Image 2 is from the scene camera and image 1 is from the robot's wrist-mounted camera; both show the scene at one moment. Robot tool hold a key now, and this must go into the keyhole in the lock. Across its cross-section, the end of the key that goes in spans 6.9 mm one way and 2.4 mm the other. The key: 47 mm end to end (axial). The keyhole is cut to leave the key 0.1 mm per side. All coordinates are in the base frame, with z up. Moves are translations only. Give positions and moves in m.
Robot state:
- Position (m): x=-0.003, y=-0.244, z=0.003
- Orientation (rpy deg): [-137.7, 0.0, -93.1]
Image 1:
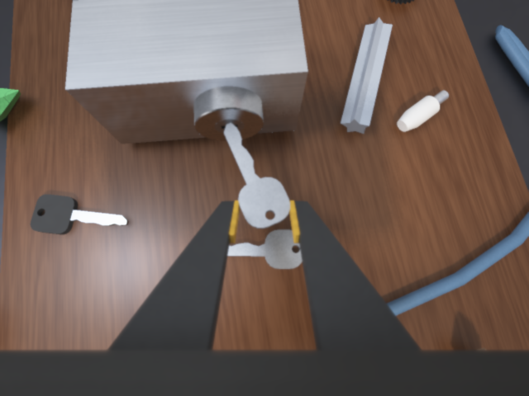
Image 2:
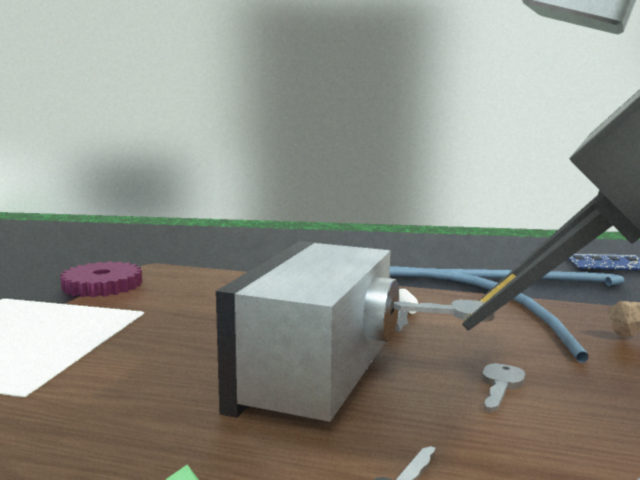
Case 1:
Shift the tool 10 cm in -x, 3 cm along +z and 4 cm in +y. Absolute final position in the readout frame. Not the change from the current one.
x=-0.103, y=-0.204, z=0.033
